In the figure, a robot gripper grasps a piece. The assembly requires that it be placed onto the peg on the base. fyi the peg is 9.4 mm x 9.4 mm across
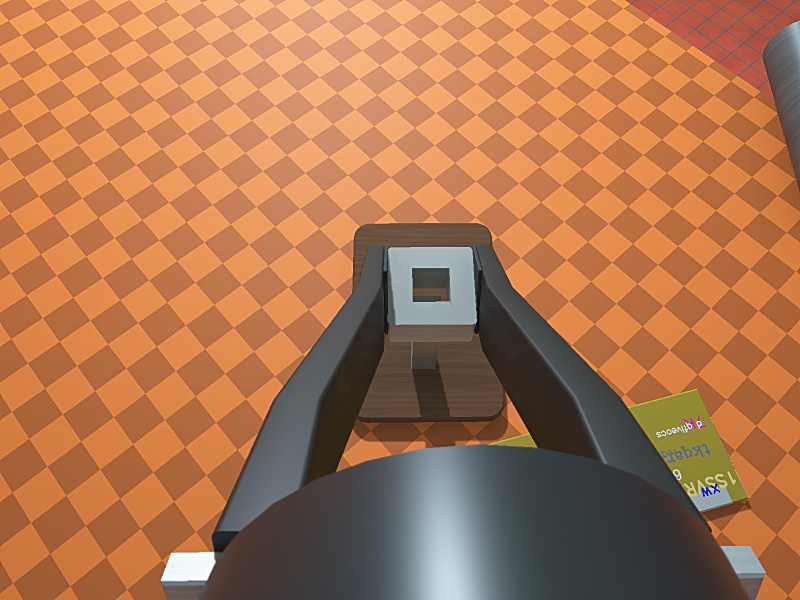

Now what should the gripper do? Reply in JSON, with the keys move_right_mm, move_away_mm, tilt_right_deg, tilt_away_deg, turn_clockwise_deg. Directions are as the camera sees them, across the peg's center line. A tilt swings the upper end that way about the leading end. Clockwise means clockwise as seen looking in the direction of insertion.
{"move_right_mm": -0.6, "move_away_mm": -0.8, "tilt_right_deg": 0, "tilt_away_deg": 0, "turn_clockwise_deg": 0}
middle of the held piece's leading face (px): [429, 304]
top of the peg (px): [427, 308]
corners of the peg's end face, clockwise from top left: [413, 296], [440, 296], [441, 321], [413, 321]
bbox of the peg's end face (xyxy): [413, 296, 441, 321]
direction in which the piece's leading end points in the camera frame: [-0.01, 0.43, 0.90]
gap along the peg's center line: 2.0 mm
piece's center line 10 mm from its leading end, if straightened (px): [430, 291]
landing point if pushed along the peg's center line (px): [429, 306]
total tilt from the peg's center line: 0°
